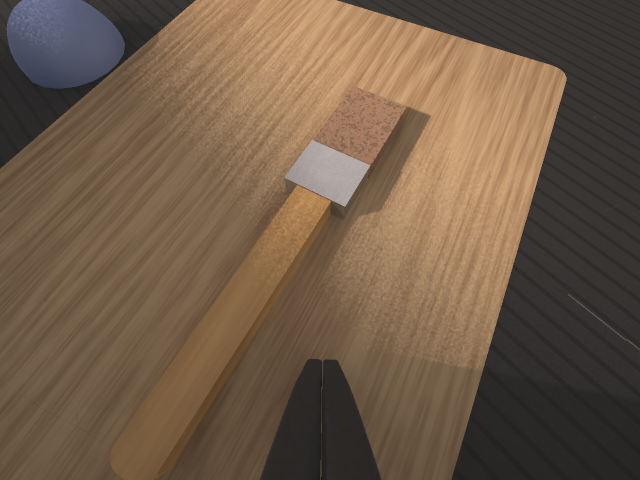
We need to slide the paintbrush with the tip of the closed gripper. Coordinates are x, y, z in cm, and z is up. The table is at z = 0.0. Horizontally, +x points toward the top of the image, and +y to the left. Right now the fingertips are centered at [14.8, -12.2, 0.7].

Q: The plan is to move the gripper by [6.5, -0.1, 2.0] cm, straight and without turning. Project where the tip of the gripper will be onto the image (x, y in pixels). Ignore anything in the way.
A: [324, 196]

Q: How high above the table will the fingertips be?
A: 2.7 cm

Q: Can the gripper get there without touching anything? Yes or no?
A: Yes
